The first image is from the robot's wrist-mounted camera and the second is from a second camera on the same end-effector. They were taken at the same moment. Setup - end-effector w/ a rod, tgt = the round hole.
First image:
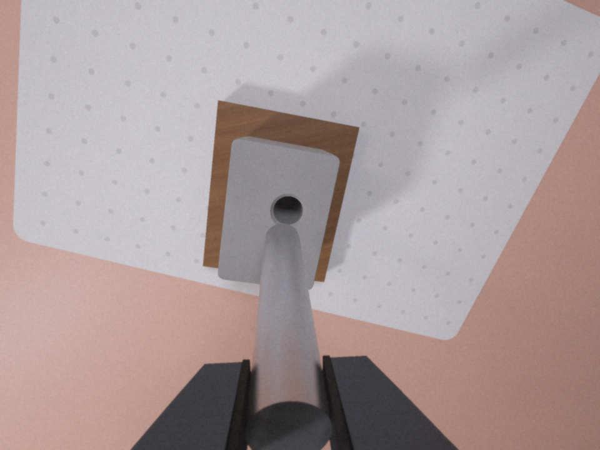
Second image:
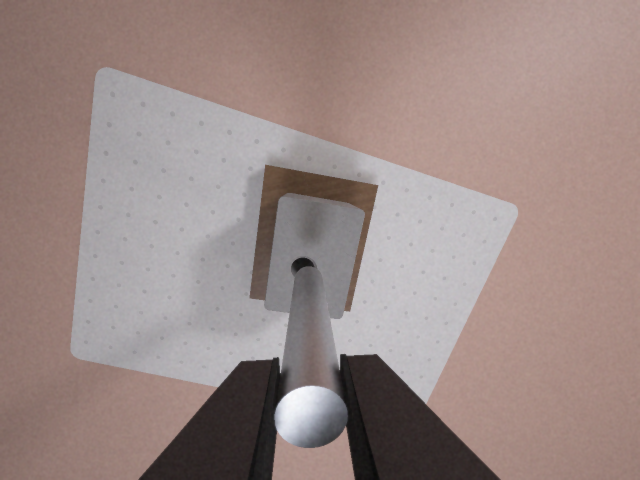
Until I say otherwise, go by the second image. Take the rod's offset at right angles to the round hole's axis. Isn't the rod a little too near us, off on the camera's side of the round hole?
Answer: Yes
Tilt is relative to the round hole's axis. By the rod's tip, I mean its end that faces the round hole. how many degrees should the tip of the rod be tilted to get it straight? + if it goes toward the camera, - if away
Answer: +3°
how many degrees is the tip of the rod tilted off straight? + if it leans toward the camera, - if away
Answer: -3°
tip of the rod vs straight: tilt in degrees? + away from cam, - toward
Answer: +3°
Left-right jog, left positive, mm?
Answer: 3.4 mm
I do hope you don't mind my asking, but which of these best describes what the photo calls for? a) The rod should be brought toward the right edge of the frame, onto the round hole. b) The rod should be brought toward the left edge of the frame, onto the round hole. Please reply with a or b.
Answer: b
